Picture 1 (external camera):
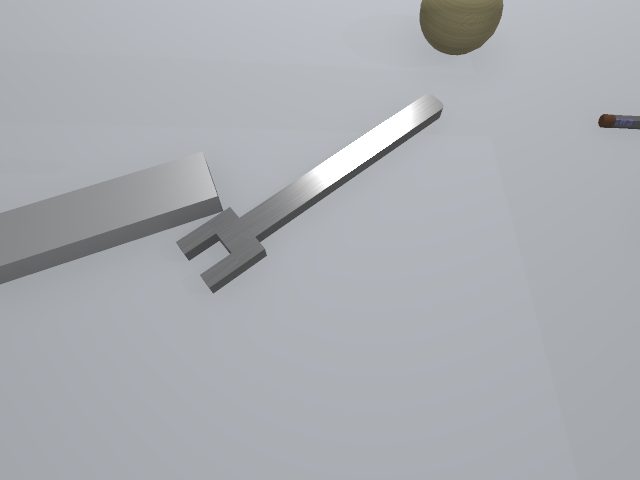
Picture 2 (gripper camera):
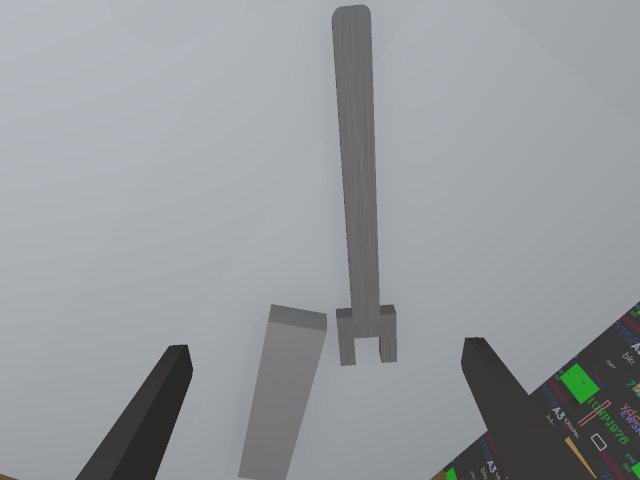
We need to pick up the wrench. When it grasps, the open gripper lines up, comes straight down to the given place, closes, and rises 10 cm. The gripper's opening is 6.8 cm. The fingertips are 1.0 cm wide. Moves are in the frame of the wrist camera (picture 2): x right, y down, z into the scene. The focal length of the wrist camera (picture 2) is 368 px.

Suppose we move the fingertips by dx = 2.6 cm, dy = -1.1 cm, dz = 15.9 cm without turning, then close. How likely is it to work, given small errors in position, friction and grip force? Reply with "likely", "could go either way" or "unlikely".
likely

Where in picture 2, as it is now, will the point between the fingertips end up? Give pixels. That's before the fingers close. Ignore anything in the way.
[359, 265]

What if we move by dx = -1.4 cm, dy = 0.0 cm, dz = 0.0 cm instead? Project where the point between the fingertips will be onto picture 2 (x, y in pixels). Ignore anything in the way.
[270, 353]

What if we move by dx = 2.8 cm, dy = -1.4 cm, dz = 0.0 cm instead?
[438, 299]

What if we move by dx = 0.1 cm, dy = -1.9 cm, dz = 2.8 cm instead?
[327, 267]

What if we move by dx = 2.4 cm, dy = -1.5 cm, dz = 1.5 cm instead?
[408, 285]

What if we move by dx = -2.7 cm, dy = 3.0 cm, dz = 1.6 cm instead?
[231, 438]

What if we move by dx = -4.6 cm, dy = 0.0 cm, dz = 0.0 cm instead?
[140, 353]

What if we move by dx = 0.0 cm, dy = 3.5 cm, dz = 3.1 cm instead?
[324, 427]

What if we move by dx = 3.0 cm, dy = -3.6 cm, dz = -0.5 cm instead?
[454, 206]
